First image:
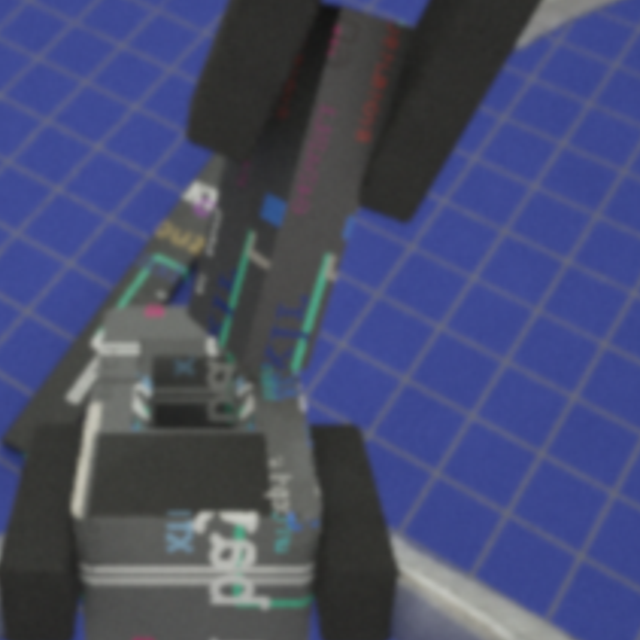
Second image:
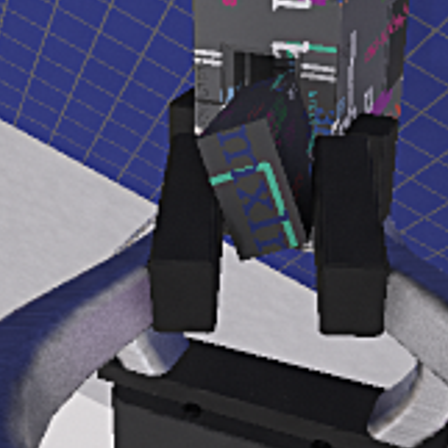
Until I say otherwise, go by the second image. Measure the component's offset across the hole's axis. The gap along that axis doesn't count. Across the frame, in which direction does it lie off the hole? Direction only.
right
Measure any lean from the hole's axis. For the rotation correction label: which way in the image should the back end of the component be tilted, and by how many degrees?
Left, 14.2°
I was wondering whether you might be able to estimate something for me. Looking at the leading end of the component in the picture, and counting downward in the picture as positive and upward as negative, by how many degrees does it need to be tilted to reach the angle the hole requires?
-11.2°
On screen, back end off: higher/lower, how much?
Higher, 11.2°
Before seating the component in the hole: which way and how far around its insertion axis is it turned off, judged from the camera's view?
counterclockwise 22.3°
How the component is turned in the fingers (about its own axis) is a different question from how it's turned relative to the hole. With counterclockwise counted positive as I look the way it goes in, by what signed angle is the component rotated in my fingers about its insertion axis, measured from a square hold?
19.4°
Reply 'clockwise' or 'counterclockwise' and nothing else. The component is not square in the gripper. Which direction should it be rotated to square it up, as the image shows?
clockwise
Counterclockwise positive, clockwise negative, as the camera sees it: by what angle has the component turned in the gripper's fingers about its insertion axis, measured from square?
19.4°
